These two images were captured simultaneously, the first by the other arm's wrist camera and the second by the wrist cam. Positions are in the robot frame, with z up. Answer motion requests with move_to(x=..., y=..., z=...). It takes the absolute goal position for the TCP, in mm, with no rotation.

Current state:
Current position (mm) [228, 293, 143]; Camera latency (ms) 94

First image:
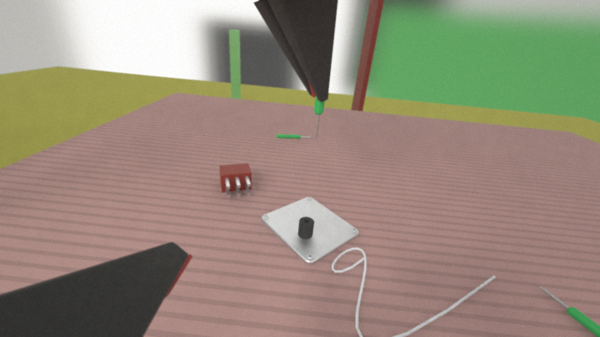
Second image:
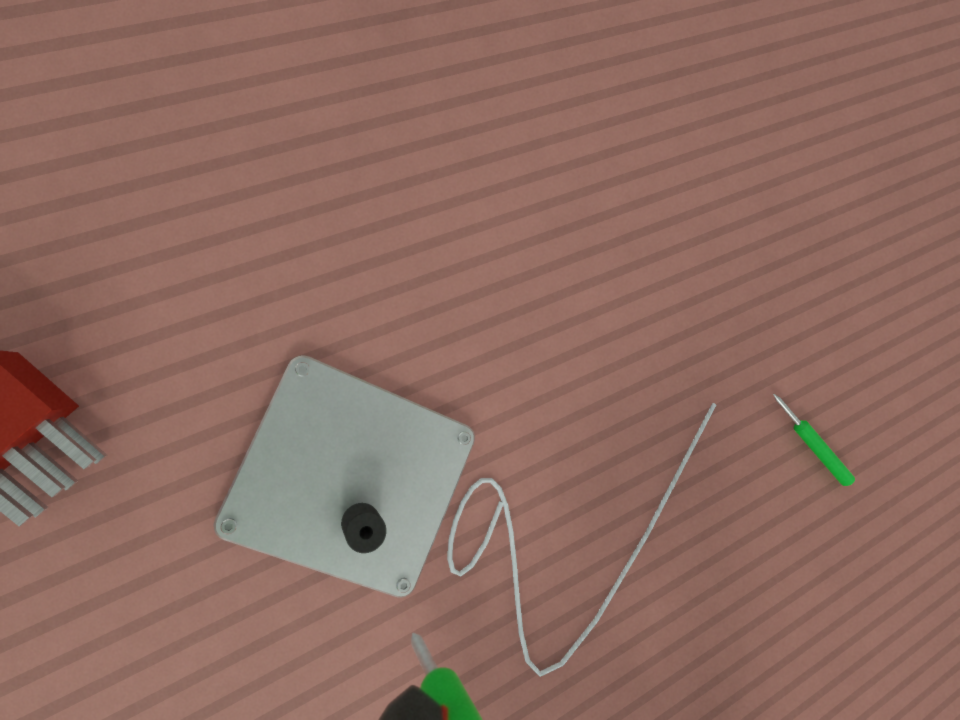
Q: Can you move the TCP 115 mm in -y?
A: move_to(x=228, y=178, z=143)
